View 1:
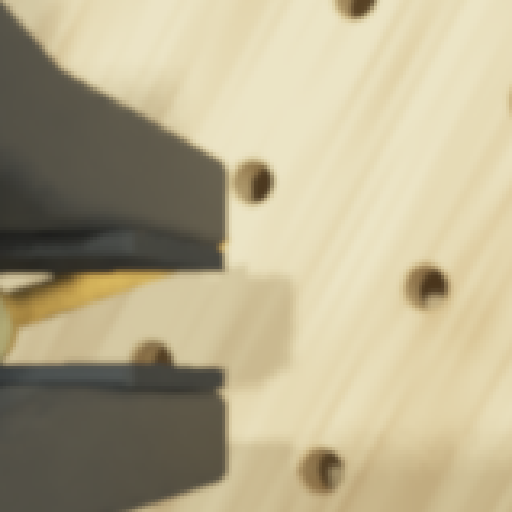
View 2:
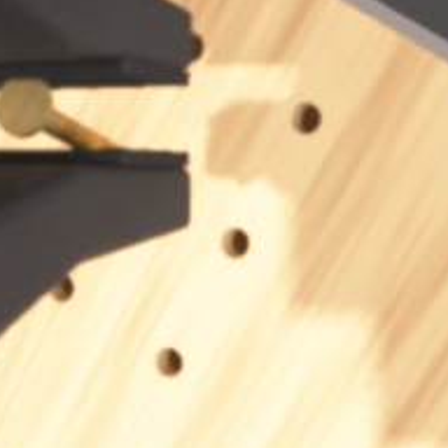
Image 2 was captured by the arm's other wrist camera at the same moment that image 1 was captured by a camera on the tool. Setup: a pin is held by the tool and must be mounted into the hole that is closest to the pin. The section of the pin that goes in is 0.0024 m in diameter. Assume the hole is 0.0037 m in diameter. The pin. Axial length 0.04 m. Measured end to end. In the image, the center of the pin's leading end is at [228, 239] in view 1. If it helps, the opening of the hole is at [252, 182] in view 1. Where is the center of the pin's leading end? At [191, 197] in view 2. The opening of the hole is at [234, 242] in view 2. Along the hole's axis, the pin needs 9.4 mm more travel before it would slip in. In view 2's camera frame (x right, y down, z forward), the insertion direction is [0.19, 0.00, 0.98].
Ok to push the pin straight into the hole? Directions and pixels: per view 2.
Not yet. Swing the pin's back end 12 degrees toward the bottom of the picture, pivoting on its tip. Move the pin 5.6 mm toward the bottom of the picture and 1.2 mm toward the viewer. Then slide it straight in.
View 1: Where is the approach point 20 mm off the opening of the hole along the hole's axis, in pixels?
[149, 148]
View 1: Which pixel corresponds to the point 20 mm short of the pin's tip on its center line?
[118, 275]
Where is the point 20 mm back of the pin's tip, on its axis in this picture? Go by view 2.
[118, 158]
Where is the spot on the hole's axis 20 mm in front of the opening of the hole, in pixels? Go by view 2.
[169, 251]
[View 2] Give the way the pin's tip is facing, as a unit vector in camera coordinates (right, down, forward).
[0.19, 0.21, 0.96]
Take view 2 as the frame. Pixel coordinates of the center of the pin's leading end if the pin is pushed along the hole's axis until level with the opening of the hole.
[220, 196]
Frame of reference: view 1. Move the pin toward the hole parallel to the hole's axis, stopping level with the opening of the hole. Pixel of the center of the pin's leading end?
[272, 249]
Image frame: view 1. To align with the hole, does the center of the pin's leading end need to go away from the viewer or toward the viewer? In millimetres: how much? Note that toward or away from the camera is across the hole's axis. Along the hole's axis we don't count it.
3.2 mm away
